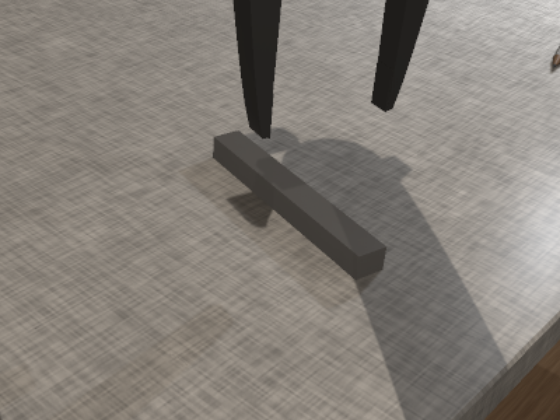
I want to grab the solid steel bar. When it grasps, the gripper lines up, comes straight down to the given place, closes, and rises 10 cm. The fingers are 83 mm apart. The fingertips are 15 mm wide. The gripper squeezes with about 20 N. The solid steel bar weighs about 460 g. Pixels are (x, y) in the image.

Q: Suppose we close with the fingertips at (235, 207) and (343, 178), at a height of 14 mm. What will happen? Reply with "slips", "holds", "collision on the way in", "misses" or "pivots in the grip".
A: holds
